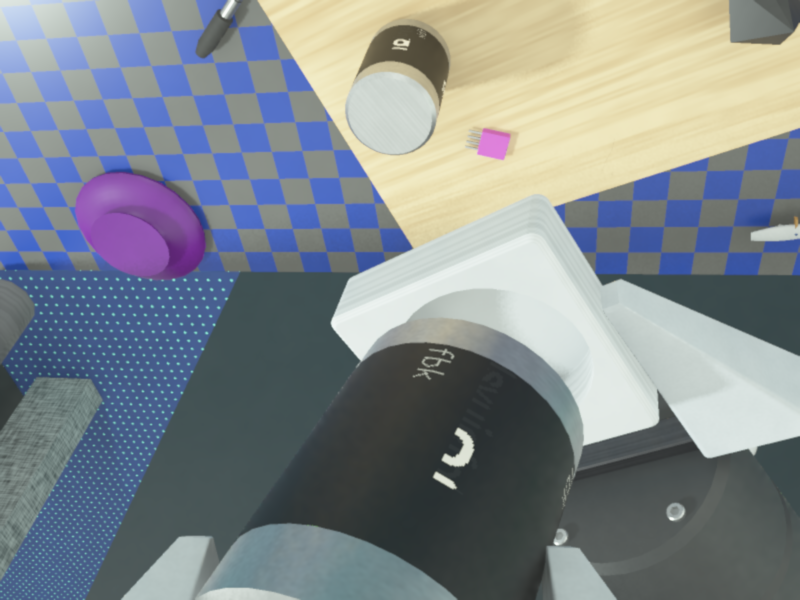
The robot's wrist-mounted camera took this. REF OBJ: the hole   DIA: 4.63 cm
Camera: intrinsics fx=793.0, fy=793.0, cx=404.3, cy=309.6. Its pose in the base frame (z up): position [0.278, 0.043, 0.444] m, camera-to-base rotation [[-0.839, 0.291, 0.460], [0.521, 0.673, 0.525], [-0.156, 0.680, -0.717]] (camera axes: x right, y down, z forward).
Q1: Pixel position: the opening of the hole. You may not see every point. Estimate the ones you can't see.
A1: (492, 367)

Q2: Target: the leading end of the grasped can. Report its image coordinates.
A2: (470, 407)

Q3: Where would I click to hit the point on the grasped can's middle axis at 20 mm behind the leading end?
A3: (432, 482)

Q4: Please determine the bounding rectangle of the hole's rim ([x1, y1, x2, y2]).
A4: [395, 288, 593, 434]

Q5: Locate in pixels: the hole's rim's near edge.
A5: (505, 290)

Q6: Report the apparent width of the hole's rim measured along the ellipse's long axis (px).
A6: 199

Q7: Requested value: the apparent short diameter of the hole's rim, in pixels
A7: 144

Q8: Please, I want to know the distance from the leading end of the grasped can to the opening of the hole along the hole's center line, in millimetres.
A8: 31

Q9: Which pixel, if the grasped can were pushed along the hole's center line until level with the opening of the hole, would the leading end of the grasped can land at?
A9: (488, 306)

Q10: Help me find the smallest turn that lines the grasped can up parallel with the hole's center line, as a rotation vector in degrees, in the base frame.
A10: [-8, -9, -1]

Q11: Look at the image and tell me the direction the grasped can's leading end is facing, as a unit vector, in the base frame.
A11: [-0.15, 0.21, -0.97]

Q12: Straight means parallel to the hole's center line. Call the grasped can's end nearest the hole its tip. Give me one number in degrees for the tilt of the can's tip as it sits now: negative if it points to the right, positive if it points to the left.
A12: -11.5°

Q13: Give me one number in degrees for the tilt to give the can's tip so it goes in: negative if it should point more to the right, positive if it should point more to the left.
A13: +11.5°

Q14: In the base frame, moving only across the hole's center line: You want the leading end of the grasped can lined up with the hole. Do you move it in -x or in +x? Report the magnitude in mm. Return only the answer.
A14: 8 mm +x

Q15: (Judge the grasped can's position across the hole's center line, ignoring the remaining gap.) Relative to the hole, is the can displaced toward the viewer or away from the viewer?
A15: Toward the viewer

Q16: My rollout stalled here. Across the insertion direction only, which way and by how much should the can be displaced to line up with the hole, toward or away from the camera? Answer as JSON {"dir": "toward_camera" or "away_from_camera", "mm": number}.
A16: {"dir": "away_from_camera", "mm": 18}

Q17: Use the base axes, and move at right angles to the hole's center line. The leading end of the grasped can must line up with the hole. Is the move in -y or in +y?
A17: +y
